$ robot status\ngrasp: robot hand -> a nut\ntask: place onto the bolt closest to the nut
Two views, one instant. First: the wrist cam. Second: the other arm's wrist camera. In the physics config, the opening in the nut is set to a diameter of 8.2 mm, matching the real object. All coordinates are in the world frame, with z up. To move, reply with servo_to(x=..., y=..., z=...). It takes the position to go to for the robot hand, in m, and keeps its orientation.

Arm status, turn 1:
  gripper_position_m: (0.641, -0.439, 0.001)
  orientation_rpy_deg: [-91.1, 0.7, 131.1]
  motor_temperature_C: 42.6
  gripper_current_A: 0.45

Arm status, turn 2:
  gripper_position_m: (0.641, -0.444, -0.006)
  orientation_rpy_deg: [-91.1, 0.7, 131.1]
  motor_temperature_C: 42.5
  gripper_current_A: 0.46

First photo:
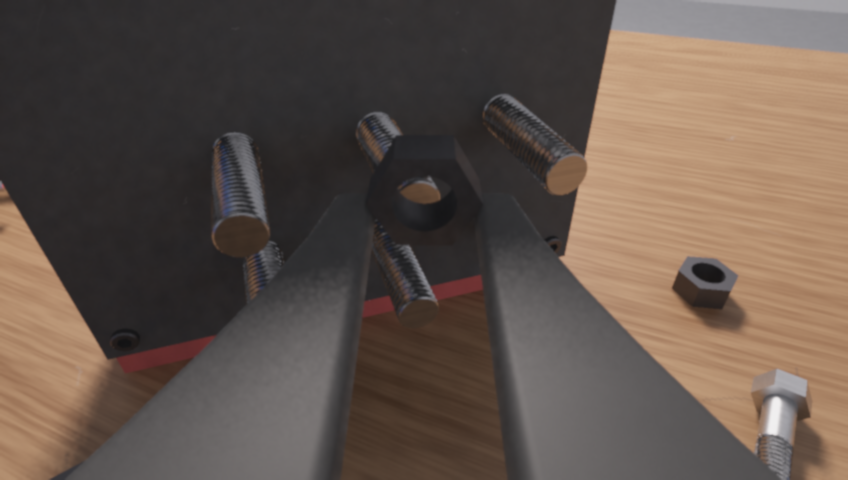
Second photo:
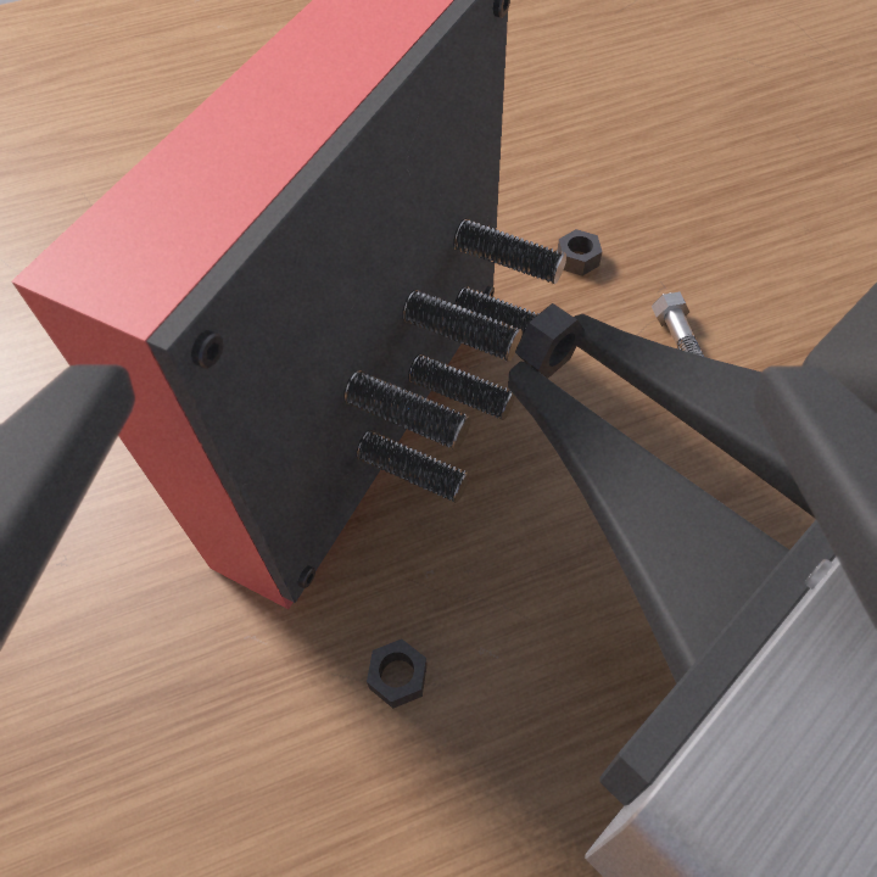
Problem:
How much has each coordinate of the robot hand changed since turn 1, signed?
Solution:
(0.000, -0.005, -0.007)
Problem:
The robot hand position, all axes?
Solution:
(0.641, -0.444, -0.006)
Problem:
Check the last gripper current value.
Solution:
0.46 A
